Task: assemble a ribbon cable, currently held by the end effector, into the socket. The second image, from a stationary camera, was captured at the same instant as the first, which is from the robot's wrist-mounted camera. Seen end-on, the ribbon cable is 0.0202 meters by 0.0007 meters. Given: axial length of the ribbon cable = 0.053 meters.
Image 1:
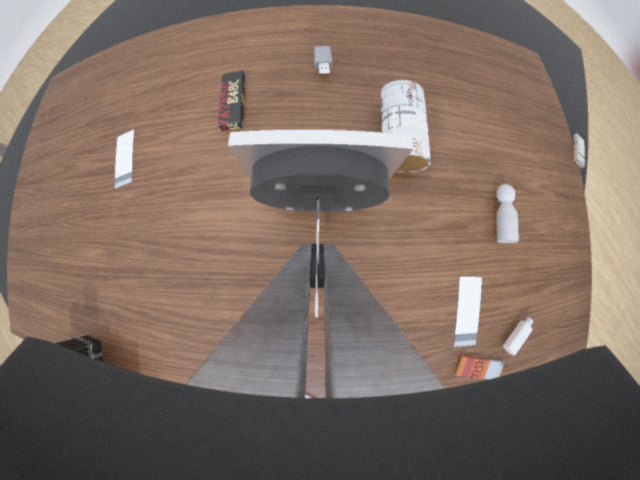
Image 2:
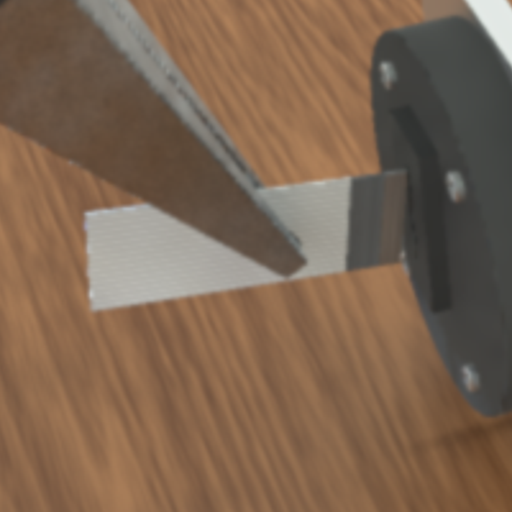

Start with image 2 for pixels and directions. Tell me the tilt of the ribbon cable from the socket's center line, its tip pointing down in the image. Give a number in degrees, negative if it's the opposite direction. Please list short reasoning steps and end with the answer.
Tip at [403, 217]
50 mm back along its center line: [107, 260]
If it were straight, that would be at [112, 293]
The difference has a component of 33.1 px up in the image
At about 6.13 px/mm, that's 33.1 / 6.13 = 5.4 mm
Its rear end leans asin(5.4 / 50) = 6° that way, so its tip points down in the image
Answer: 6

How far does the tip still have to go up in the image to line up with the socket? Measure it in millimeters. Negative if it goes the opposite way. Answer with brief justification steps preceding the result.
Tip at [403, 217], socket at [411, 213]
Gap along the axis ≈ 1.6 mm
Pushed straight in, it lands at [411, 214]
Its miss has a component of 1.0 px down in the image
Scale that way ≈ 5.73 px/mm
Offset = 1.0 / 5.73 = 0.2 mm
Answer: 0.2

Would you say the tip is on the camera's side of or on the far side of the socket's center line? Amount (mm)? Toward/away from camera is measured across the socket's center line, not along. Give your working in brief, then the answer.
Image 2: tip at [403, 217], socket at [411, 213]
Image 1: tip at [317, 206], socket at [317, 203]
Let g be the gap along the axis, d the offset away from image 2's camera, and s the offset downward in image 2
s ≈ 0.2 mm
In image 2 it looks 1.5 mm out along the axis: 0.98 g + 0.21 d = 1.5
In image 1 it looks 0.1 mm across the axis (right is positive): -0.77 d + 0.64 s = 0.1
Solving: g = 1.5 mm, d = 0.0 mm
Answer: 0.0 mm

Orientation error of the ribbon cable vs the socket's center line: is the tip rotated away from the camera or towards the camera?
away

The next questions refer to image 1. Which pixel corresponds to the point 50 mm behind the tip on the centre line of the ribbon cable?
[316, 310]

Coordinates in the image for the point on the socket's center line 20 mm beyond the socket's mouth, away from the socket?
[317, 243]

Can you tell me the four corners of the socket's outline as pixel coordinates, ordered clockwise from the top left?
[316, 197], [319, 197], [319, 207], [316, 207]

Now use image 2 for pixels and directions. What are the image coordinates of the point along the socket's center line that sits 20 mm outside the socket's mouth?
[299, 243]

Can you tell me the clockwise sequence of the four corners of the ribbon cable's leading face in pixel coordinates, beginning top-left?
[406, 169], [407, 172], [400, 262], [398, 260]

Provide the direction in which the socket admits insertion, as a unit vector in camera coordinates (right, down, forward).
[0.90, -0.26, 0.35]

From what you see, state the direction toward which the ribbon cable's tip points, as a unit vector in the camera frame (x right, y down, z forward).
[0.88, -0.16, 0.44]

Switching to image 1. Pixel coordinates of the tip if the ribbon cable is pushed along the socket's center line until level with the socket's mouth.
[318, 203]

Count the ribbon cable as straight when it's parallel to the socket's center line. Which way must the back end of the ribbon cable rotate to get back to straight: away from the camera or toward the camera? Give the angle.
Away from the camera, 8°

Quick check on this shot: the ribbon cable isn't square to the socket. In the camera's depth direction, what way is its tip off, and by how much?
Away from the camera, 8°

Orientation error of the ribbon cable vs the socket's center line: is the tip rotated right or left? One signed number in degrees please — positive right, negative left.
0
